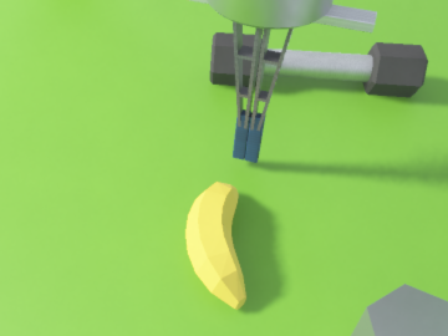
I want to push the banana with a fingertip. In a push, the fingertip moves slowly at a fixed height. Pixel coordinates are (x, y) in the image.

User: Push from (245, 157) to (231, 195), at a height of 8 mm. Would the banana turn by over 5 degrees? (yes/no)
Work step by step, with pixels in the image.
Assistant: In the image, it goes mostly down.
The center of mass is at (214, 234).
The push's line passes through the center of mass.
Pushing down, through the center of mass, slides it with almost no turn.
Answer: no
